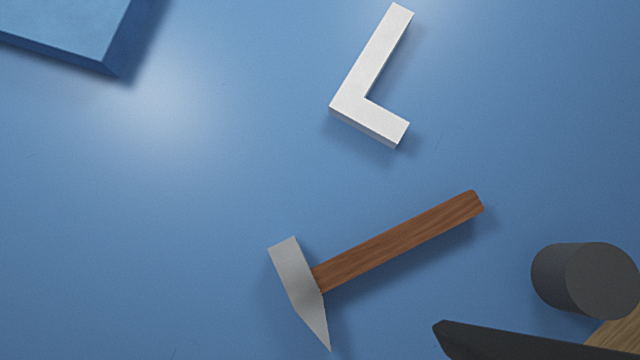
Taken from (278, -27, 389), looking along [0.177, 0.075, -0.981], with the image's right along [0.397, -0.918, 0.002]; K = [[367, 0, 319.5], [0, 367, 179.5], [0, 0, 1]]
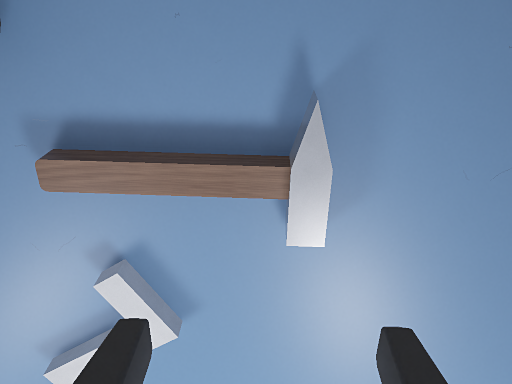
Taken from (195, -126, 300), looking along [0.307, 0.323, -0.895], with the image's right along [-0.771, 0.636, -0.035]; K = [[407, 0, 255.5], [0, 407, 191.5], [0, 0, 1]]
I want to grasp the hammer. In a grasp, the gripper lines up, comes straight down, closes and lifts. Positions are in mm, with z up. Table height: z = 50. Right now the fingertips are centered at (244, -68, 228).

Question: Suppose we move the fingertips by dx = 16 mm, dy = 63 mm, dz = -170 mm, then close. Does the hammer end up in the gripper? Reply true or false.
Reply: true

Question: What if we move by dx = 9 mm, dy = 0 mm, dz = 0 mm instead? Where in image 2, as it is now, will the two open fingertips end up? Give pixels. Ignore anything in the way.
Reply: (126, 351) and (347, 359)
